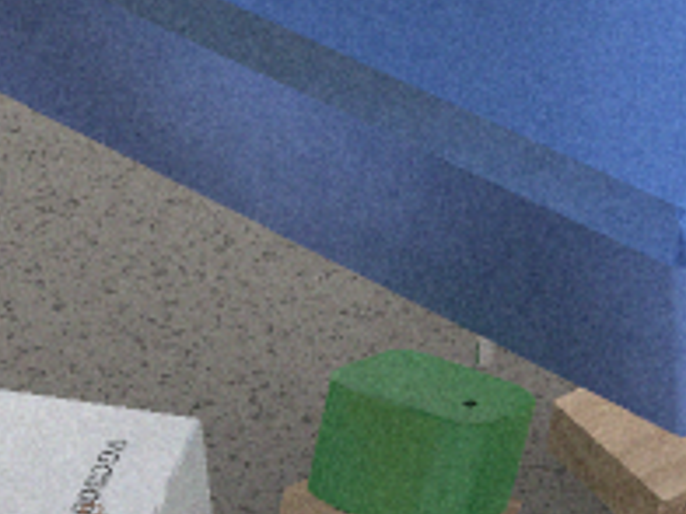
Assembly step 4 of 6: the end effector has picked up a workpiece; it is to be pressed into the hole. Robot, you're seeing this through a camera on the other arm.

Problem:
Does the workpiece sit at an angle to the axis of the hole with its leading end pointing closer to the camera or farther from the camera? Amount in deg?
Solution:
Can't tell exactly from this view: somewhere between 28.0° closer and 10.0° farther. A closer look or another angle would help.
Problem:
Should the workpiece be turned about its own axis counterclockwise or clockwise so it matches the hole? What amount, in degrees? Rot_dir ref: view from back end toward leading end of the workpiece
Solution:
Can't tell exactly from this view: probably between 11.0° counterclockwise and 82.0° counterclockwise. A closer look or another angle would help.
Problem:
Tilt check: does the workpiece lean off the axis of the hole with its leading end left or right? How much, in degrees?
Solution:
Can't tell exactly from this view: somewhere between 9.0° left and 25.0° right. A closer look or another angle would help.
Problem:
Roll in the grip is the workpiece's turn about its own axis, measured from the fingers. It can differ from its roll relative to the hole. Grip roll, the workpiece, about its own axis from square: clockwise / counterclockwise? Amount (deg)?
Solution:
Unclear from this view: somewhere between 62.0° clockwise and 9.0° counterclockwise. I'd look again from closer, or from another side.
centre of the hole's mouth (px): (470, 403)
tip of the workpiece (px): (483, 364)
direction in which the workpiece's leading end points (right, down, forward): [-0.09, 0.96, 0.28]
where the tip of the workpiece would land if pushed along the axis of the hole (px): (473, 401)
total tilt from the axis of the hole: 8.8°
